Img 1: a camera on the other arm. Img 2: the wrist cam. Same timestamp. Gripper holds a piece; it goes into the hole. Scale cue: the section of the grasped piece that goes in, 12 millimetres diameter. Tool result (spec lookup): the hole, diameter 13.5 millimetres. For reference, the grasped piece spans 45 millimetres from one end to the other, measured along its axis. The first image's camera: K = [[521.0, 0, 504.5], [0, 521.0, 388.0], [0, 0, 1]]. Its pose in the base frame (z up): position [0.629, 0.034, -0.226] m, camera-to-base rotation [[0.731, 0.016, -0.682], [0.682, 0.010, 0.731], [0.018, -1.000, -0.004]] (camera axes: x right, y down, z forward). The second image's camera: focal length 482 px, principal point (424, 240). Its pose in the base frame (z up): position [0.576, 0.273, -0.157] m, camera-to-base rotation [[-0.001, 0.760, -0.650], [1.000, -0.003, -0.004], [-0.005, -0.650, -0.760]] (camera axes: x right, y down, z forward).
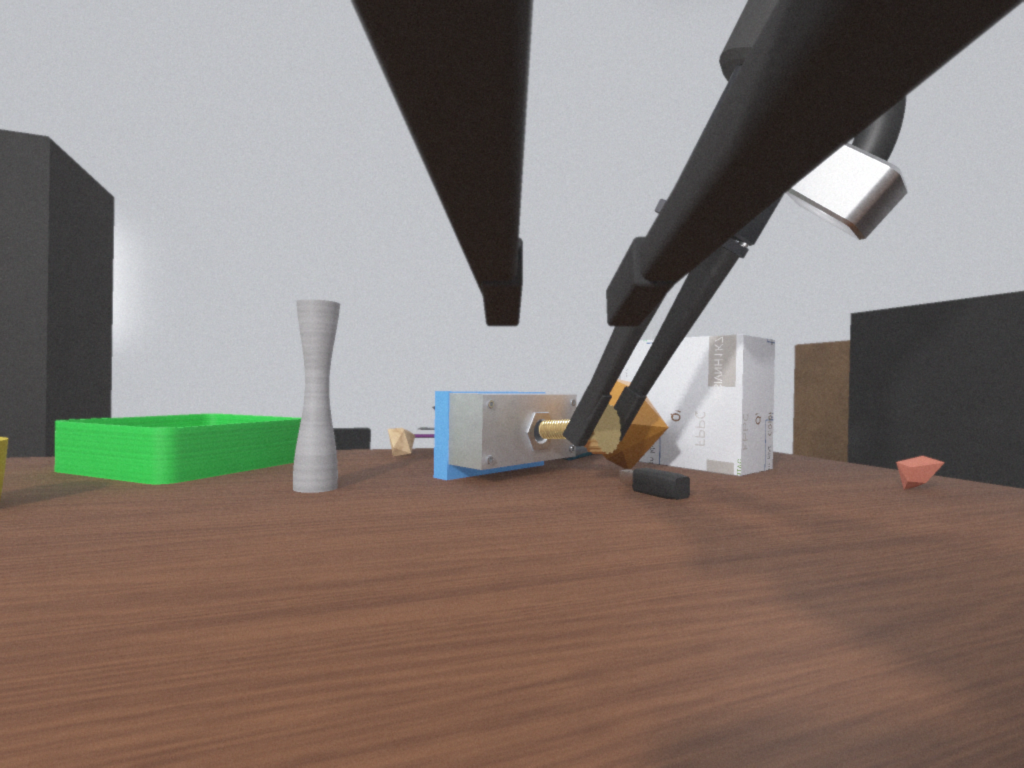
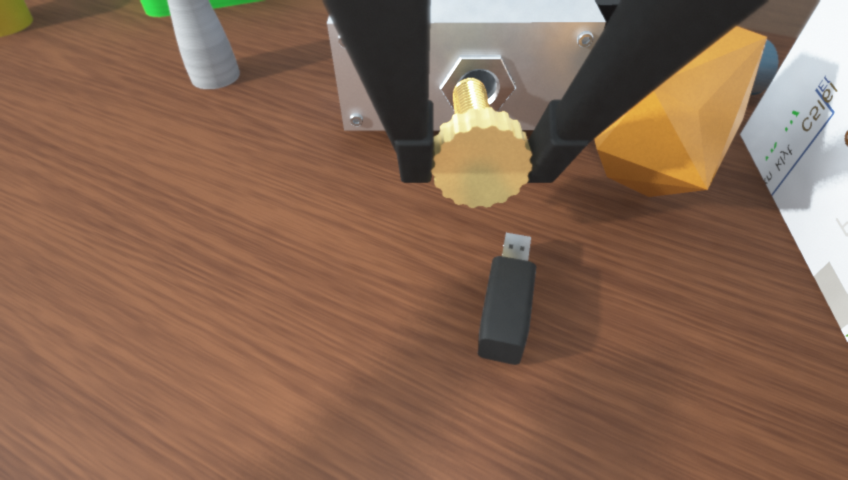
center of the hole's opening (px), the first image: (541, 431)
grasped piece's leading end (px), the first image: (544, 429)
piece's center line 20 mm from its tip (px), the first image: (570, 429)
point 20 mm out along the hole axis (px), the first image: (567, 433)
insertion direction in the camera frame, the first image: [-0.73, -0.02, 0.68]
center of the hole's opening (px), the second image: (478, 88)
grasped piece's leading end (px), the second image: (469, 93)
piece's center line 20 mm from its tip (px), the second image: (474, 123)
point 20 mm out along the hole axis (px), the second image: (482, 122)
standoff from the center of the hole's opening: 5.0 mm
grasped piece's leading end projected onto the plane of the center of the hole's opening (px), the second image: (468, 85)
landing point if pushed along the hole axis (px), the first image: (538, 429)
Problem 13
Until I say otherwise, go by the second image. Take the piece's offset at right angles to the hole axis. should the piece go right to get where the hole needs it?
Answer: yes
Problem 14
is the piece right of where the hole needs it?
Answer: no
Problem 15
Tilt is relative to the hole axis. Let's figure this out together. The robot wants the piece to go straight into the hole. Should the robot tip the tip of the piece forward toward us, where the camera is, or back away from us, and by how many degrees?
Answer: Forward toward us, 5 degrees.
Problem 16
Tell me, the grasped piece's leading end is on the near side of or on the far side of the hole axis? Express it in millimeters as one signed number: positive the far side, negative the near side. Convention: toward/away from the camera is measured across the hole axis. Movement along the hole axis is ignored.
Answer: -2.0
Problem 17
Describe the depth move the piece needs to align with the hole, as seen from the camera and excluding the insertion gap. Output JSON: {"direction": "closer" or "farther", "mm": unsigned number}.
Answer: {"direction": "farther", "mm": 2.0}
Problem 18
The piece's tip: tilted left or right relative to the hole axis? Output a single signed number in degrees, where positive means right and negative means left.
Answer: -2
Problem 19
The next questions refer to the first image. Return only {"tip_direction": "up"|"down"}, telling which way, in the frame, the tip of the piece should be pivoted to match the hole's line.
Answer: {"tip_direction": "up"}
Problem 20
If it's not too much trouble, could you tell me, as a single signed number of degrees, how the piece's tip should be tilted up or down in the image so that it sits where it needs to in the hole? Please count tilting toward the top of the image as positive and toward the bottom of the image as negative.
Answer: +5°
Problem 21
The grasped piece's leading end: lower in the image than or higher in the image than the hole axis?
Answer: higher
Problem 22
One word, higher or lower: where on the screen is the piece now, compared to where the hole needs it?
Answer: higher
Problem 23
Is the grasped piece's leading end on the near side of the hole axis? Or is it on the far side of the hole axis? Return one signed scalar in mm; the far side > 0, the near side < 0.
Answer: -3.7
